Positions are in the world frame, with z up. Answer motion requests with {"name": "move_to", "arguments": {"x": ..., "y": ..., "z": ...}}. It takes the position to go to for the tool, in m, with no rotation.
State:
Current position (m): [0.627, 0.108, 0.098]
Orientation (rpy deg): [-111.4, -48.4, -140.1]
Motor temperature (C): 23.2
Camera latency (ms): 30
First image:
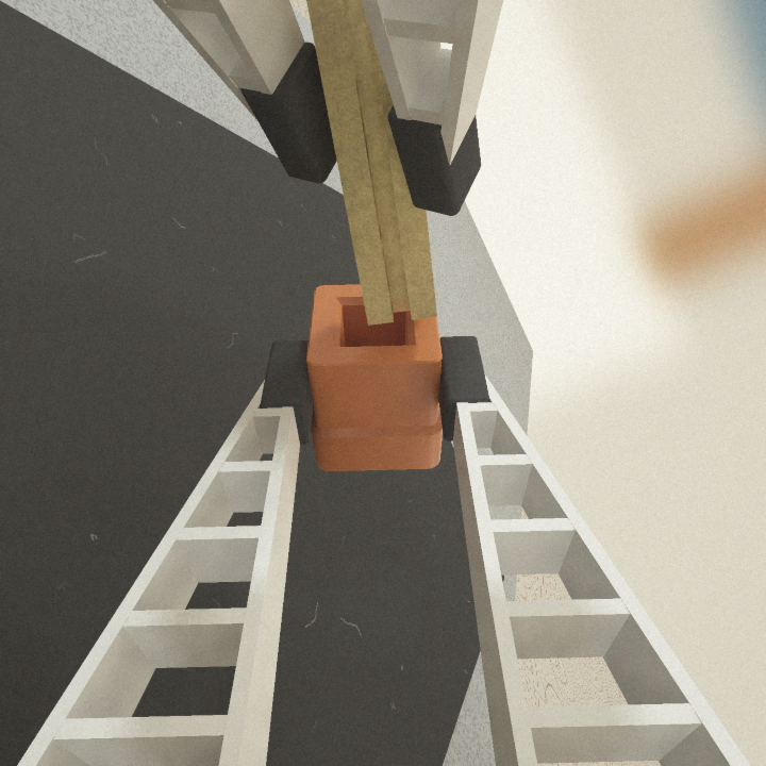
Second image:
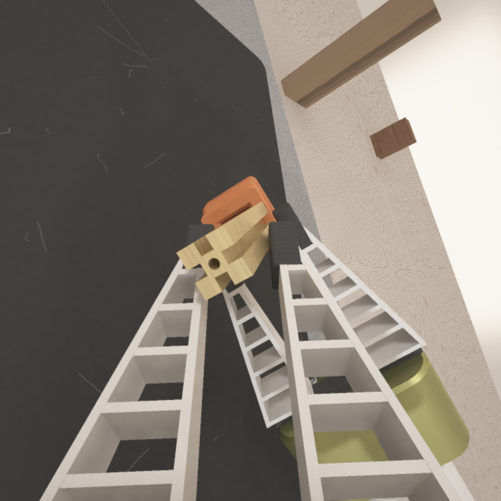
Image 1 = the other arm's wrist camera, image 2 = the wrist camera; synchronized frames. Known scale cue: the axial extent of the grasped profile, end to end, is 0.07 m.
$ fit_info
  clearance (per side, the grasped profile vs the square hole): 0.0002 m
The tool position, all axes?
[0.627, 0.108, 0.098]
